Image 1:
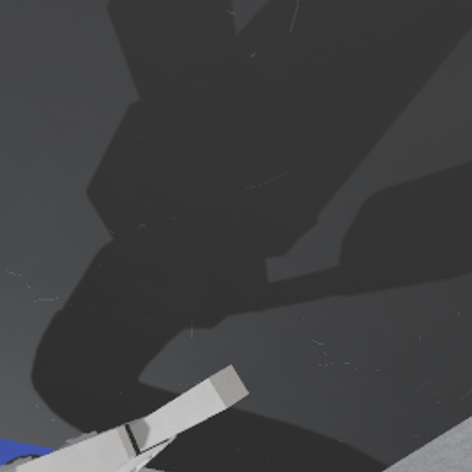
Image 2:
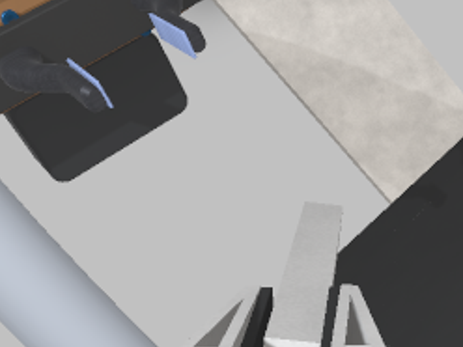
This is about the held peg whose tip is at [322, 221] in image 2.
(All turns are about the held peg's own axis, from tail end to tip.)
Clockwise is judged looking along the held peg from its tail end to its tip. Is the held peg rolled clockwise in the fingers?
Yes

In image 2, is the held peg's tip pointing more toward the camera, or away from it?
Away

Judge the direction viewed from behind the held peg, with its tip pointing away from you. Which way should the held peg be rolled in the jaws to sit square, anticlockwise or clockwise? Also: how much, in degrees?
8 degrees anticlockwise

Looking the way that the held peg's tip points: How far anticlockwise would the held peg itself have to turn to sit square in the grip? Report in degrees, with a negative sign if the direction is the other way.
+8
